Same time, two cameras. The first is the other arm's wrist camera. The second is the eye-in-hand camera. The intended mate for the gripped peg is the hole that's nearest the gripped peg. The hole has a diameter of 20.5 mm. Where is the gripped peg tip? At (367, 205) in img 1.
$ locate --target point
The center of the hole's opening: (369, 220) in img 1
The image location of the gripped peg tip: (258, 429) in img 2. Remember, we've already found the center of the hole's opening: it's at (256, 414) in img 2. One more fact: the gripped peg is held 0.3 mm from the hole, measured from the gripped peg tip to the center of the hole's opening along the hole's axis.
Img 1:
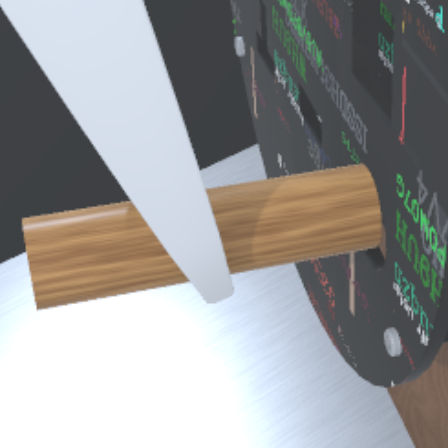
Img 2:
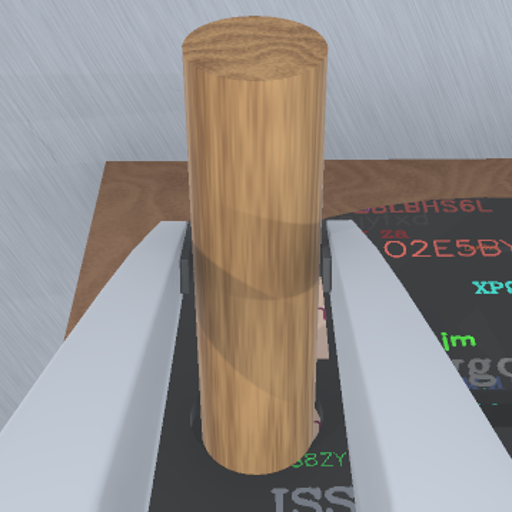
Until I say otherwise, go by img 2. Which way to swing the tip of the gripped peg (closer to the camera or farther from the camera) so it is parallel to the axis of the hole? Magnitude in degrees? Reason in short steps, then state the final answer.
Tip at (258, 429)
50 mm back along its center line: (256, 153)
If it were straight, that would be at (255, 148)
The difference has a component of 4.3 px closer to the camera
At about 4.14 px/mm, that's 4.3 / 4.14 = 1.0 mm
Its rear end leans asin(1.0 / 50) = 1° that way, so its tip points farther from the camera
=> Closer, 1 degree

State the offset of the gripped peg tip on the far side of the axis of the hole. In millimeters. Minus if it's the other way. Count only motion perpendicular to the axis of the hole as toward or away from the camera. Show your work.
Img 2: tip at (258, 429), hole at (256, 414)
Img 1: tip at (367, 205), hole at (369, 220)
Let g be the gap along the axis, d the offset away from img 2's camera, and s the offset to the right in img 2
s ≈ 0.2 mm
In img 2 it looks -2.3 mm out along the axis: 0.69 g + 0.72 d = -2.3
In img 1 it looks -0.2 mm out along the axis: 0.96 g + 0.16 d + 0.21 s = -0.2
Solving: g = 0.3 mm, d = -3.5 mm
=> -3.5
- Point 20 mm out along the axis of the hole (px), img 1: (272, 239)
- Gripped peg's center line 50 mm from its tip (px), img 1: (112, 250)
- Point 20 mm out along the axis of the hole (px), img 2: (255, 315)
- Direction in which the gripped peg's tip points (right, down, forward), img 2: [-0.04, 0.83, 0.55]
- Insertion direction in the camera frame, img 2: [-0.04, 0.85, 0.53]
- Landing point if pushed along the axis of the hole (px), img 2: (258, 431)
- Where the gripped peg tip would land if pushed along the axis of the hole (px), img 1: (369, 205)

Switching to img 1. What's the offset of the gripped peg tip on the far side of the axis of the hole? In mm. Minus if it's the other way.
-2.0
